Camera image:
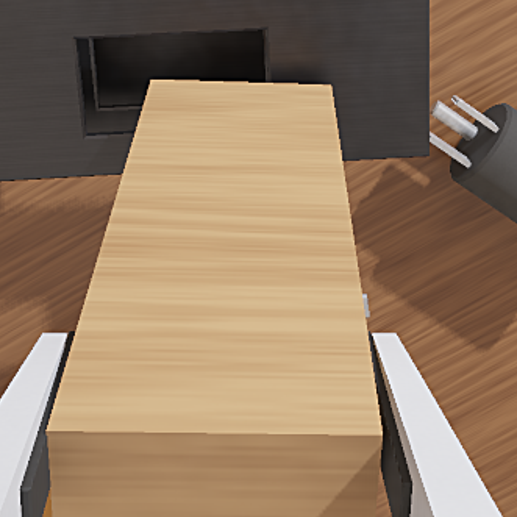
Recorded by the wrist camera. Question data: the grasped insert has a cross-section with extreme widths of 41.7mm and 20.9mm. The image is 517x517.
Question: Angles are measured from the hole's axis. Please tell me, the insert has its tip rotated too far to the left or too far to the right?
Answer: Too far to the right.
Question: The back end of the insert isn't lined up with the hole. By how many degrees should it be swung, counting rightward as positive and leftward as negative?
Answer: +2.2°
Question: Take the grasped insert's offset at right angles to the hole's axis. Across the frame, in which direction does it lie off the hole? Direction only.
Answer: right
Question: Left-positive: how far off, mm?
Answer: -15 mm
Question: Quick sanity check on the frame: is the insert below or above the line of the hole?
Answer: Below
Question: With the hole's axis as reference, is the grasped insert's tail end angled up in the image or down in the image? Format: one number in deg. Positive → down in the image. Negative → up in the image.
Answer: 6.9
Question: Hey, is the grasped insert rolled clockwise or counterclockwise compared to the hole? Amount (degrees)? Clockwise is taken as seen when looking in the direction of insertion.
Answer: clockwise, 4.4 degrees
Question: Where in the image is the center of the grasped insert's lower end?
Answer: (240, 123)
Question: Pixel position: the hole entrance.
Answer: (174, 84)
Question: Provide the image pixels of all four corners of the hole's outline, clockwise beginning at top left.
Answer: (75, 39), (265, 30), (270, 126), (85, 136)
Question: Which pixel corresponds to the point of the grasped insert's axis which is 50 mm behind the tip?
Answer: (234, 224)
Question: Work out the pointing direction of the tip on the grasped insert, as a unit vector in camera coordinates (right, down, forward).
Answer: [-0.04, -0.42, 0.91]
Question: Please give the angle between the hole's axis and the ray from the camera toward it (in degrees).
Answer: 14.0 degrees
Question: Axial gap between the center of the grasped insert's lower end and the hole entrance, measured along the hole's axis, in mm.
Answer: Can't tell exactly from nearly end-on: about 0 to 14 mm. A side view would help.
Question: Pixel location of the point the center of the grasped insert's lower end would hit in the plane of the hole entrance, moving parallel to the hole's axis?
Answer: (240, 116)
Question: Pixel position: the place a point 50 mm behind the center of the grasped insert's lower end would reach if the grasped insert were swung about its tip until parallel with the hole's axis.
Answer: (243, 195)
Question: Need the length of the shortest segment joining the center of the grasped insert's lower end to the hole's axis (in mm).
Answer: 18 mm
